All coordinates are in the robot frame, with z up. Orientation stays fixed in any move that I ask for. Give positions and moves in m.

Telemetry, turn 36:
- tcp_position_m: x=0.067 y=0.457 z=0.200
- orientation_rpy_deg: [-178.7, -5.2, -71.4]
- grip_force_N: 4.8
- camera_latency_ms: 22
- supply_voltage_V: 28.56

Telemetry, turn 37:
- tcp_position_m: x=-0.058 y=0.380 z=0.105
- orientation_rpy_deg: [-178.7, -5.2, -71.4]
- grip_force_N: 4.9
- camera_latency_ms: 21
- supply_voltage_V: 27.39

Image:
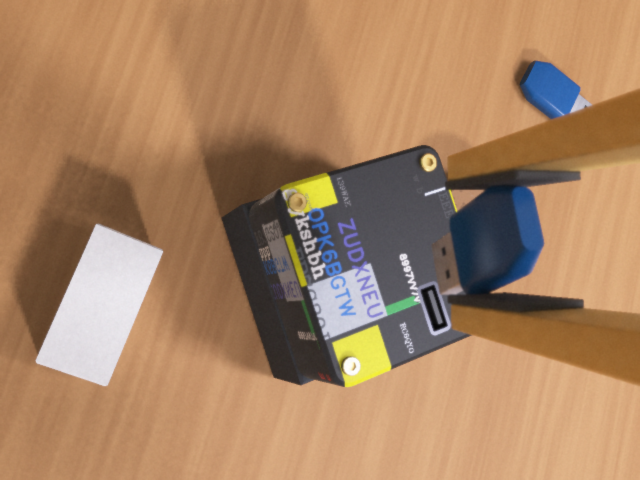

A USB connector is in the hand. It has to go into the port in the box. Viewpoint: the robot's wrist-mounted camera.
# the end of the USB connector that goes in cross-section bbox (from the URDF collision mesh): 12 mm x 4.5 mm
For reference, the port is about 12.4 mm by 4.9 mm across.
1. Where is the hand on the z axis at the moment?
0.105 m
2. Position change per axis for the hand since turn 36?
x=-0.125 y=-0.077 z=-0.095
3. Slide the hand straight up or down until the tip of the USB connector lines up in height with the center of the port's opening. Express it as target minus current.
x=0.000 y=0.000 z=-0.031
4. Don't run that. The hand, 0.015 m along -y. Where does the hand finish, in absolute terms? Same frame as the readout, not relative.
x=-0.058 y=0.365 z=0.105
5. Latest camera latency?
21 ms
